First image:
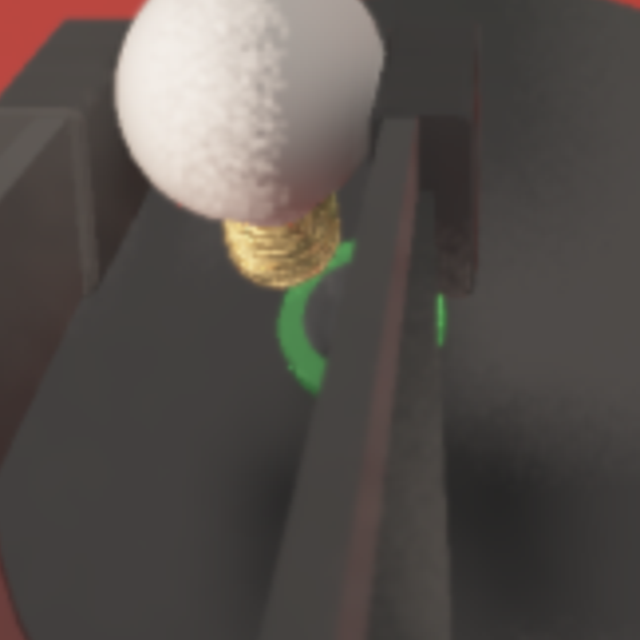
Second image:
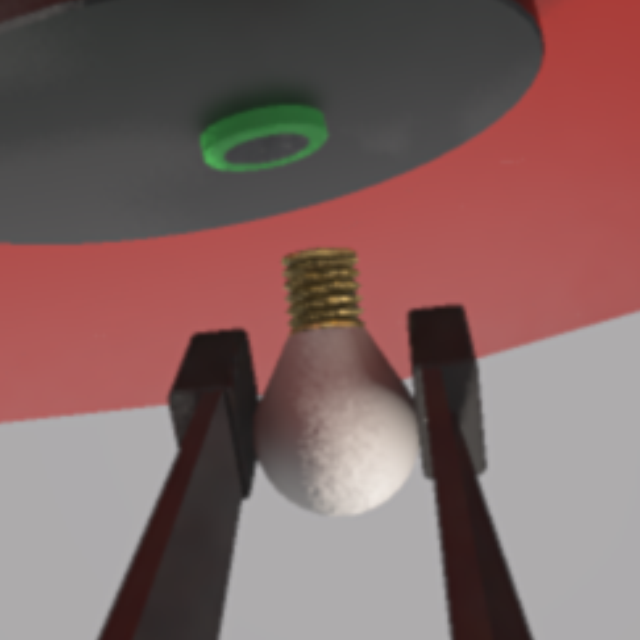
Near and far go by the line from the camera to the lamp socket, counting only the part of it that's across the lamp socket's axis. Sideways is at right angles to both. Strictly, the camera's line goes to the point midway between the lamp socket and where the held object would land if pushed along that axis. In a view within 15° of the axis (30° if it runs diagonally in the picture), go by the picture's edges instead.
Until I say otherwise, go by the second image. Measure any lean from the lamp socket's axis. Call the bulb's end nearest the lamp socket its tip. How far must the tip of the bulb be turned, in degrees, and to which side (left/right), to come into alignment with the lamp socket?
6 degrees, left
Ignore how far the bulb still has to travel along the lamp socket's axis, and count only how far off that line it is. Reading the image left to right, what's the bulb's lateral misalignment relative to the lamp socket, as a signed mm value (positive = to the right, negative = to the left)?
+4 mm
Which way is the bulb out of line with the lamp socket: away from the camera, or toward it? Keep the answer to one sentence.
It is out of line toward the camera.
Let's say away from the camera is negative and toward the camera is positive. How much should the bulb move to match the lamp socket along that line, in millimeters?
-2 mm
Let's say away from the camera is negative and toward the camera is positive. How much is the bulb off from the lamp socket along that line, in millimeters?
+2 mm
